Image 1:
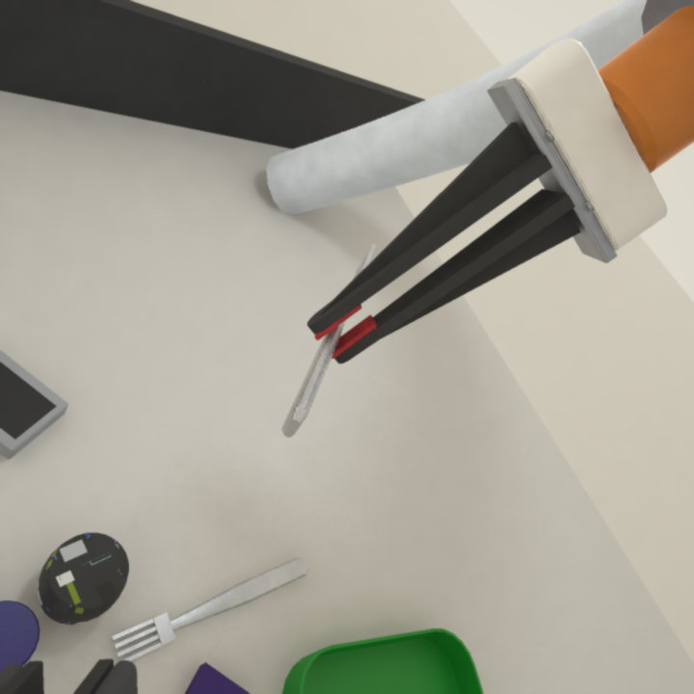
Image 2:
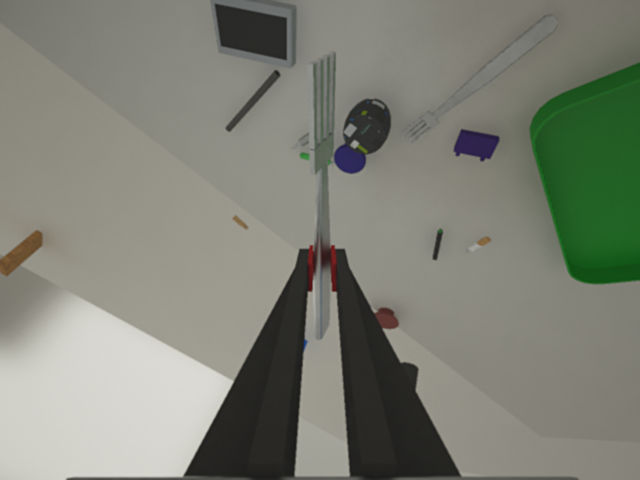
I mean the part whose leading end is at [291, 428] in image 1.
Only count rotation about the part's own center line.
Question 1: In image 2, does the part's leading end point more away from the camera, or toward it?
Away

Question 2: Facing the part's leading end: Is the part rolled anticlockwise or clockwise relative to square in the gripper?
Anticlockwise

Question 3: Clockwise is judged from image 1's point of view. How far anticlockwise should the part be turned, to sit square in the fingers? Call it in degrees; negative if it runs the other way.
-24
